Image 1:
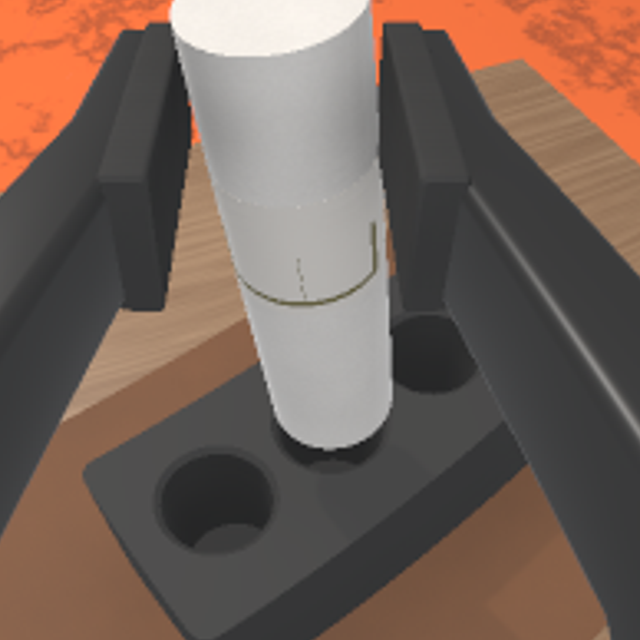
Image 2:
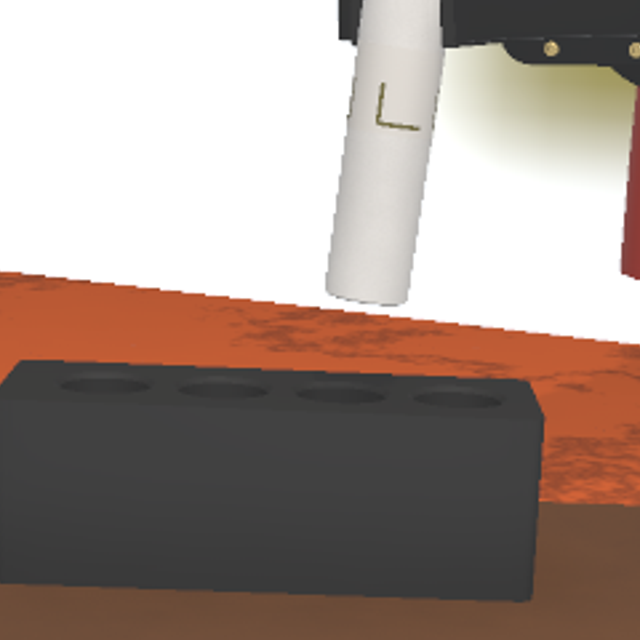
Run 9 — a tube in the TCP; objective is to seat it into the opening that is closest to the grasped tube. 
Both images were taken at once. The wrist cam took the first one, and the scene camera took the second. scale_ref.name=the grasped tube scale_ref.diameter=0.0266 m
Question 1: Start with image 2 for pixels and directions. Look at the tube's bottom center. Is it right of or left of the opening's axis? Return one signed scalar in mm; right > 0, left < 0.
6.5

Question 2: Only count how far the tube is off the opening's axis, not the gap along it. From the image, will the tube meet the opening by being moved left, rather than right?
Yes

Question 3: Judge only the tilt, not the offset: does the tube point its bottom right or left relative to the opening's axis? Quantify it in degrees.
Left, 6°

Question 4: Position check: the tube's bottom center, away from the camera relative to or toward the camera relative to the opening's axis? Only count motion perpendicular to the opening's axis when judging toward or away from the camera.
Away

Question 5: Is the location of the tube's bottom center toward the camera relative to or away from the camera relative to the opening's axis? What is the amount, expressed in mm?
Away, 9.0 mm
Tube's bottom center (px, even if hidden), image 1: (332, 398)
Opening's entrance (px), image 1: (331, 421)
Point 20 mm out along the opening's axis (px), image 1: (330, 378)
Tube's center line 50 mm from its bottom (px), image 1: (310, 258)
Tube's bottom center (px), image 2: (365, 298)
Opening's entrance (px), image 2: (340, 392)
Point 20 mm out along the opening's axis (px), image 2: (343, 328)
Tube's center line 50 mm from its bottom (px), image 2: (388, 136)
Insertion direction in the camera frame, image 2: [-0.05, 0.96, 0.28]
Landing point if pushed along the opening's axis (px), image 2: (361, 386)
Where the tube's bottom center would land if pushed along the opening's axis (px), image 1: (333, 458)

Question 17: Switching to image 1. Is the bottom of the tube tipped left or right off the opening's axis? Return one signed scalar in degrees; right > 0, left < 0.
4
